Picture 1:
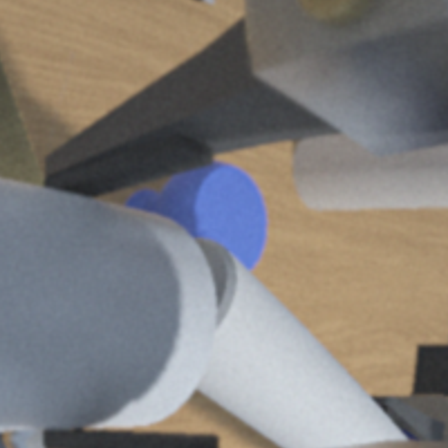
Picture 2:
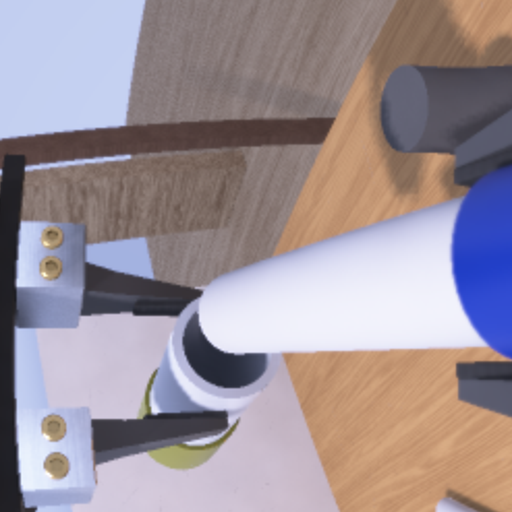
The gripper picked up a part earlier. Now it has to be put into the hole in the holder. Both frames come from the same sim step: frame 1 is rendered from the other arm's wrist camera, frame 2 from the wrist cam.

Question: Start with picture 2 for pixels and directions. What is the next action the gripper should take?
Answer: Swing the part's tail end 10° left and 18° up in the image, pivoting on its tip. Move the part 4 mm down in the image. Then slide it straight in.
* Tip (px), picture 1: [174, 292]
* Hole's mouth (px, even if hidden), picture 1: [133, 319]
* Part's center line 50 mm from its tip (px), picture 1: [321, 415]
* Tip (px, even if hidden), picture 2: [235, 313]
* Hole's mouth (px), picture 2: [227, 344]
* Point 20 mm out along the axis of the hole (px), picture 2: [249, 308]
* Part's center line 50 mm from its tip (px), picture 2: [343, 293]
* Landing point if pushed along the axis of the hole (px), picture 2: [226, 327]
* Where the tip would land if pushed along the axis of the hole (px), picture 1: [131, 286]
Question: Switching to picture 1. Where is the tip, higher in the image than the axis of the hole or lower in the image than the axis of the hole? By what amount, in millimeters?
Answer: Higher, 4 mm
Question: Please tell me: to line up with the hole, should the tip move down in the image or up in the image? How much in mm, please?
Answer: Down, 4 mm
